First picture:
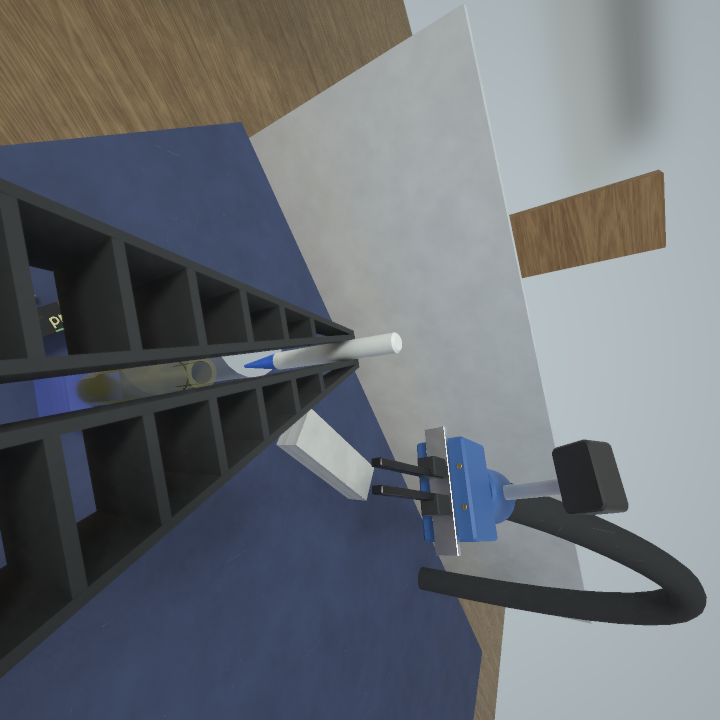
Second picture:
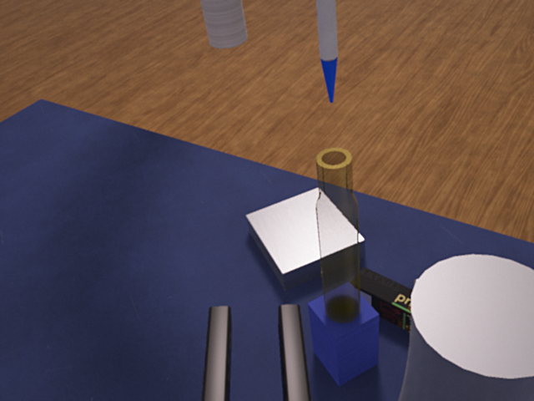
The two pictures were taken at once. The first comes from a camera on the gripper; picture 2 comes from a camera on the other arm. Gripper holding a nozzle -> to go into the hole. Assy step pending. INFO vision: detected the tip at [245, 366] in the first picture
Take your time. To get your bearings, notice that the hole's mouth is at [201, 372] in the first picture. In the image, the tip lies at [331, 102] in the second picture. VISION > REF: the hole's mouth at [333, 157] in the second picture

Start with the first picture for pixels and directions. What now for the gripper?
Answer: It's lined up and straight, so slide it straight in.
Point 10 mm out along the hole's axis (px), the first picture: [213, 370]
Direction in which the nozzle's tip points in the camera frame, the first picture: [-0.84, 0.11, 0.53]
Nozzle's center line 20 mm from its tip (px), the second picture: [329, 62]
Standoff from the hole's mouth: 32.7 mm
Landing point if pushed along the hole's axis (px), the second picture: [334, 159]
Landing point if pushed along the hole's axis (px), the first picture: [203, 372]
